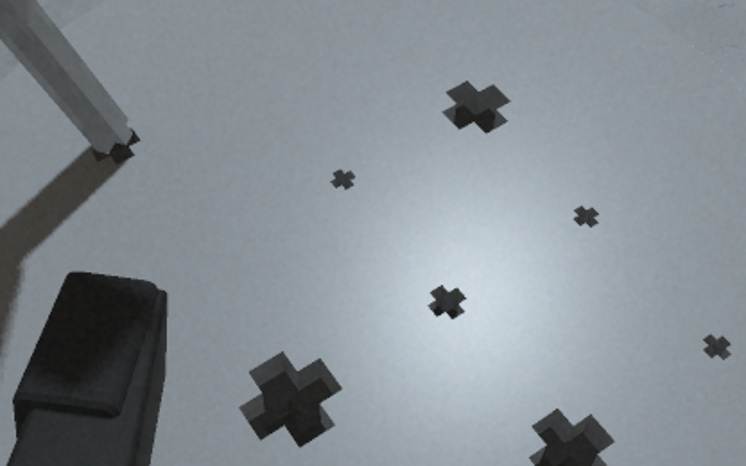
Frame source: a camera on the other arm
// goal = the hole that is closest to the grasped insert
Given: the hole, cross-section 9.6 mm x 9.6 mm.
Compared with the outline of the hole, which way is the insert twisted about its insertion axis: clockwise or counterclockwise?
It's twisted counterclockwise.
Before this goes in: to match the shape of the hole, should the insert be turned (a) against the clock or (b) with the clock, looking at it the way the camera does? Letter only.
b
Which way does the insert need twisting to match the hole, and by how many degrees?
Clockwise, 31°
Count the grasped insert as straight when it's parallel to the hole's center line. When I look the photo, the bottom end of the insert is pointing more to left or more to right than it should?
right
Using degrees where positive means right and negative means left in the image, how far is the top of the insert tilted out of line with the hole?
-16°
